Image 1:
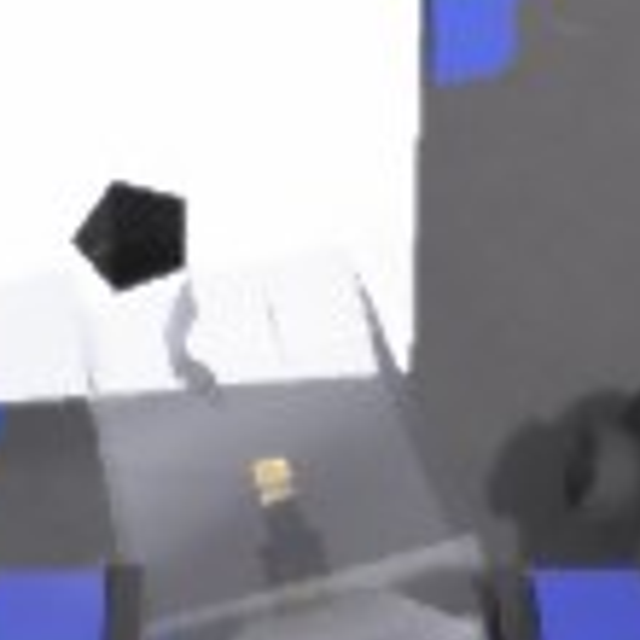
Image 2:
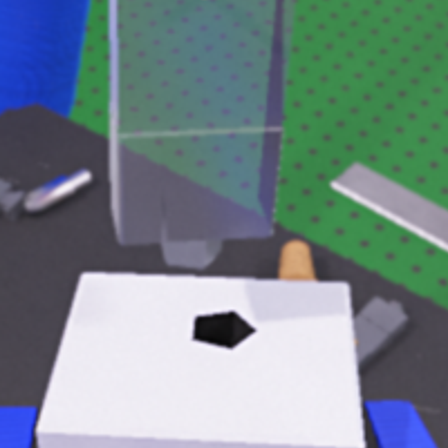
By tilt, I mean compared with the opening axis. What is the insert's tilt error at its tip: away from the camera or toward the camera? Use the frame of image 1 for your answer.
The tip is off by 2° away from the camera.
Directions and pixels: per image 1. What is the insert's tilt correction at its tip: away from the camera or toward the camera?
The tip needs 2° toward the camera.
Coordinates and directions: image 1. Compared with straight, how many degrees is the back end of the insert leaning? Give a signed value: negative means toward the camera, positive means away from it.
-2°
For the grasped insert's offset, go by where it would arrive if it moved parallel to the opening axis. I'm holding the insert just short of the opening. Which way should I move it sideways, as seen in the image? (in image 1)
Left.
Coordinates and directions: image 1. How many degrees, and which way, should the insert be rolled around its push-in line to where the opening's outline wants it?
13° clockwise.
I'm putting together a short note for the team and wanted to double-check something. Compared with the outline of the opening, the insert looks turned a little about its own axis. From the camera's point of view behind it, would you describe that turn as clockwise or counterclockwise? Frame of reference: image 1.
Counterclockwise
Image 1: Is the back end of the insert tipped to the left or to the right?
left
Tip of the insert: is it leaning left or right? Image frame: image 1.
Right.
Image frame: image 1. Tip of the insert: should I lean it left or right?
Left.
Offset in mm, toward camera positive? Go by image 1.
-3.2 mm
